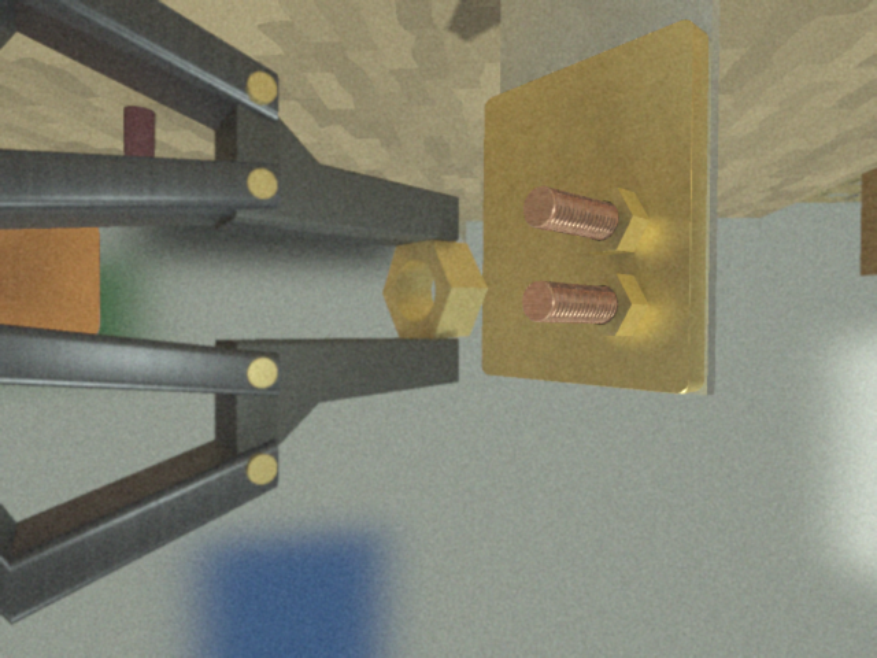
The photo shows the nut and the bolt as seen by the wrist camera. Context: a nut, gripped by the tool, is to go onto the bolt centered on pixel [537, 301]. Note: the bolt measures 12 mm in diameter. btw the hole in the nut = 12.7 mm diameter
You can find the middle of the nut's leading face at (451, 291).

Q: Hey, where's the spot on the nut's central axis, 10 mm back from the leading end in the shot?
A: (415, 290)
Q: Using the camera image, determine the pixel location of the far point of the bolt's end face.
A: (521, 300)
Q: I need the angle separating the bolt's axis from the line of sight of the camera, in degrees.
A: 40°
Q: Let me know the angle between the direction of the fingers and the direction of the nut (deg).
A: 8°
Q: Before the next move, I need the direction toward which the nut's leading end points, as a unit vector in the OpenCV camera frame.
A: [0.75, -0.04, 0.66]
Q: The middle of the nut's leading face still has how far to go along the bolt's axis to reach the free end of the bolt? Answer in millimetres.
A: 43.8 mm
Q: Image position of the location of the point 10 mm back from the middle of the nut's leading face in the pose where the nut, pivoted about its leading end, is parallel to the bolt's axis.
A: (414, 288)
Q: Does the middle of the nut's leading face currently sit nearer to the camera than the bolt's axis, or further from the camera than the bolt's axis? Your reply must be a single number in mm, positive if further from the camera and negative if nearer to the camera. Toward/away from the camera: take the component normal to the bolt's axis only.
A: -12.4
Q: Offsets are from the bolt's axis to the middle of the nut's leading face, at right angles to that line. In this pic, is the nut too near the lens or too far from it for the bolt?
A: Too near
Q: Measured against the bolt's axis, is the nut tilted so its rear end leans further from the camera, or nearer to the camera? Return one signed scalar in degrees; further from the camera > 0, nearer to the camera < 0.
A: -1
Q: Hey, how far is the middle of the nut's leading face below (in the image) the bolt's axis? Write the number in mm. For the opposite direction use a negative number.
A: -1.3
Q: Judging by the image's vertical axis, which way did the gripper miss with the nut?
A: Up
